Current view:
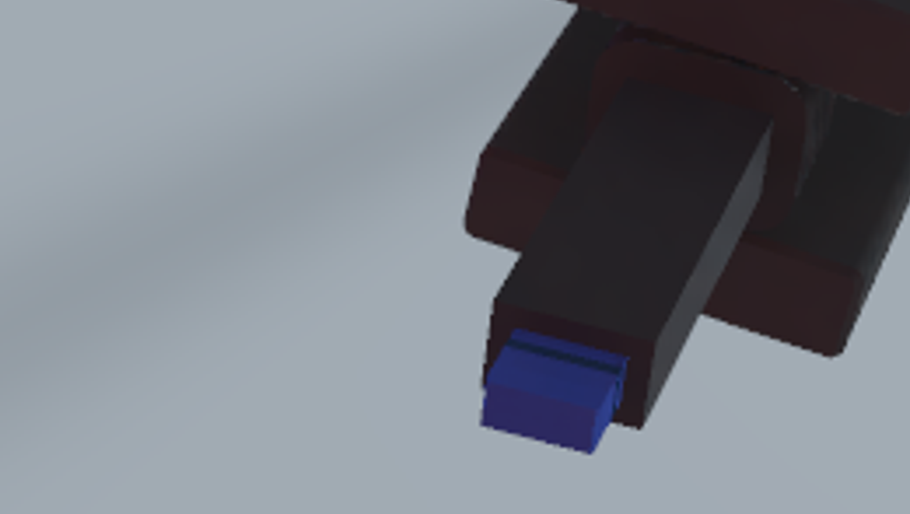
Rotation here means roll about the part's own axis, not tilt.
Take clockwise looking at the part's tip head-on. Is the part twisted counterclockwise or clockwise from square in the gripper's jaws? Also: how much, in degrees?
Counterclockwise, 5.1°
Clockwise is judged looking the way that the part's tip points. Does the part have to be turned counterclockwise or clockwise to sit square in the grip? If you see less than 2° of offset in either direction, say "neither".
Counterclockwise
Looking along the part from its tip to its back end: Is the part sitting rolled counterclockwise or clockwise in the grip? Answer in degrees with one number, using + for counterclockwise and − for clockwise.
+5.1
